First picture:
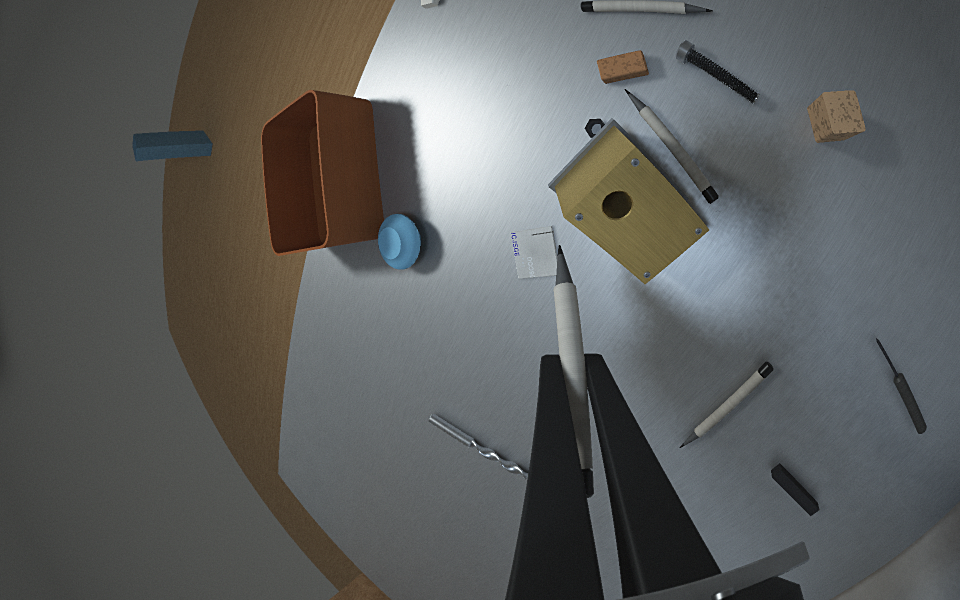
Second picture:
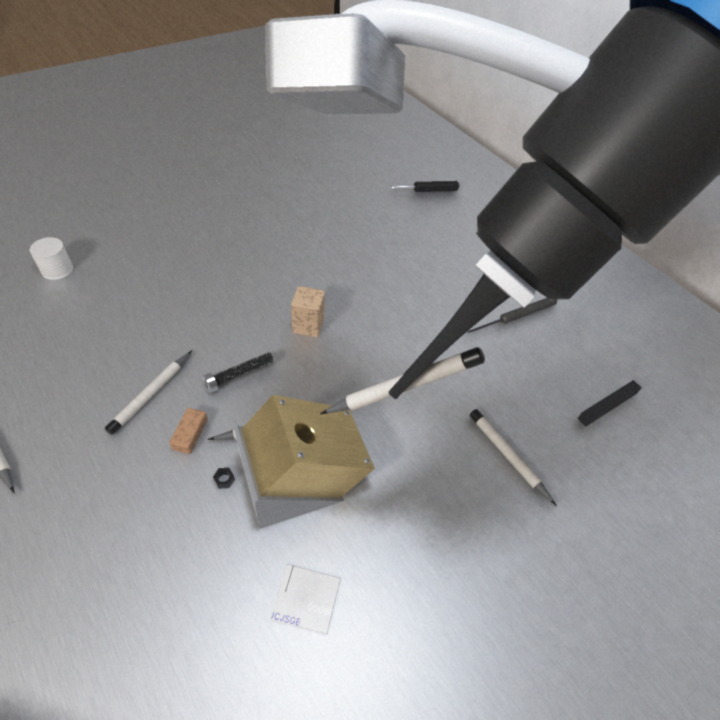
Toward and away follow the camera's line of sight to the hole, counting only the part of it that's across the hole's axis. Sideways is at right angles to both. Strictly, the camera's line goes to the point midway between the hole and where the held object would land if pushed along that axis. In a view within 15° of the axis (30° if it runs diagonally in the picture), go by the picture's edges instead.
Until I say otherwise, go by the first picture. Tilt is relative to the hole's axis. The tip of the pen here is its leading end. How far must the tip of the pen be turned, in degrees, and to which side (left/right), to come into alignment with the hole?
8 degrees, left

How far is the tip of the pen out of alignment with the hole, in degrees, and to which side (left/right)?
8 degrees, right

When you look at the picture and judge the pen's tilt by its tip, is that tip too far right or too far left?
The tip is too far right.

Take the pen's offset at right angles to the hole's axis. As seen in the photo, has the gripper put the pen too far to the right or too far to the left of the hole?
It has put it too far to the left.

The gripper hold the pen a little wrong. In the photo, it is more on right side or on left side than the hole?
Left side

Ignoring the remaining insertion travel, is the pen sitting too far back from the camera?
No.

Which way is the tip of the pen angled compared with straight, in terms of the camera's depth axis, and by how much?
Toward the camera, 20°

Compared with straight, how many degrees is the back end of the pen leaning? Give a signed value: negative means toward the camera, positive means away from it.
+20°
